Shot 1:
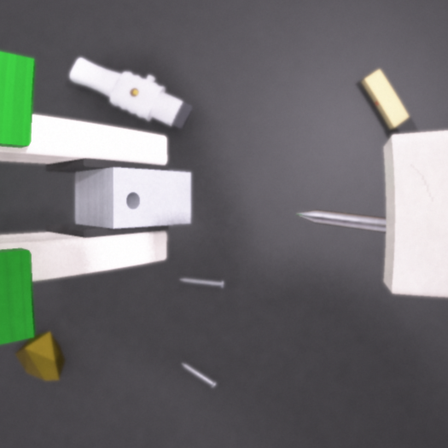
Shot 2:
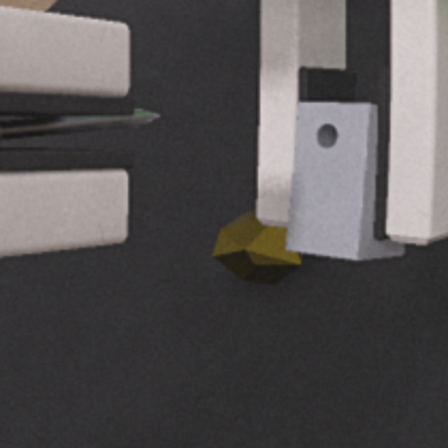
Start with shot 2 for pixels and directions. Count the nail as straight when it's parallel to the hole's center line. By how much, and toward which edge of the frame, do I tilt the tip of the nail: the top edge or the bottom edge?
9° toward the bottom edge
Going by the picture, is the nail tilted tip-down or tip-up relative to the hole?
tip-up
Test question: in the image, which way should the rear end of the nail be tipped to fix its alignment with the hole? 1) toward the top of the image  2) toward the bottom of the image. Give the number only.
1
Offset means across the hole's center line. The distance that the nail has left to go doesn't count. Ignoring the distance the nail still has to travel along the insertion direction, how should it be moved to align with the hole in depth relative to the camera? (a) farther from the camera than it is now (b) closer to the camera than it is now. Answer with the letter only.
b
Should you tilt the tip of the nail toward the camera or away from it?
away
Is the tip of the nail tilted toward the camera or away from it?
toward
